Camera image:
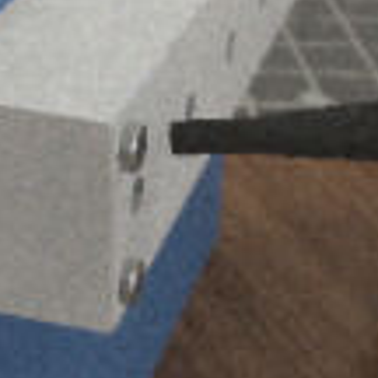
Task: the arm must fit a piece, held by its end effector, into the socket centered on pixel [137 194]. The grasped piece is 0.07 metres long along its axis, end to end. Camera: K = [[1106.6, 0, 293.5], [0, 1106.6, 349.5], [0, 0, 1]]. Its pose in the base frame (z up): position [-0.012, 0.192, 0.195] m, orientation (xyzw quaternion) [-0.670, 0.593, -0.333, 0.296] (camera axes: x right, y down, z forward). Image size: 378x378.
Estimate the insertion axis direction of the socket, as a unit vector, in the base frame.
[0.11, 0.99, 0.00]
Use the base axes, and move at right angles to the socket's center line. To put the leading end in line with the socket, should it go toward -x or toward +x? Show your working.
Move toward the bottom of the picture ≈ 8.6 mm, along [-0.48, 0.05, -0.87]
Move further from the camera ≈ -6.6 mm, along [0.87, -0.10, -0.49]
x: 8.6 × -0.48 + -6.6 × 0.87 = -9.9 mm
Answer: -x
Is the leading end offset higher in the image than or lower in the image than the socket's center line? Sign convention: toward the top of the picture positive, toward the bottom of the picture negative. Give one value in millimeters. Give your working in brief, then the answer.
Leading end at (173, 138), socket at (137, 194)
Gap along the axis ≈ 2.2 mm
Pushed straight in, it lands at (158, 135)
Its miss has a component of 62.2 px toward the top of the picture
Scale that way ≈ 7.2 px/mm
Offset = 62.2 / 7.2 = 8.6 mm
Answer: 8.6
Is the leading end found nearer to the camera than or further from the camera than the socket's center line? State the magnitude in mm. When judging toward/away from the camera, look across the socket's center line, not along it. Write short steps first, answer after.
Leading end at (173, 138), socket at (137, 194)
Gap along the axis ≈ 2.2 mm
Pushed straight in, it lands at (158, 135)
Its miss has a component of 11.6 px further from the camera
Scale that way ≈ 1.76 px/mm
Offset = 11.6 / 1.76 = 6.6 mm
Answer: further, 6.6 mm
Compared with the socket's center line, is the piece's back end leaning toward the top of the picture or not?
yes
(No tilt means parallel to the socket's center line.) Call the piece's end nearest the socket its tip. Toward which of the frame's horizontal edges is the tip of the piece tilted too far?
Toward the bottom edge
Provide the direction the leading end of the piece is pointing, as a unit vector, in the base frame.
[0.06, 0.98, -0.20]
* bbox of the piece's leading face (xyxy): [168, 120, 178, 155]
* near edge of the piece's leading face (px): (168, 137)
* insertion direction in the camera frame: [-0.98, -0.19, 0.09]
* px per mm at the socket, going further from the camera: 1.8
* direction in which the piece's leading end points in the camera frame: [-0.99, 0.00, 0.17]
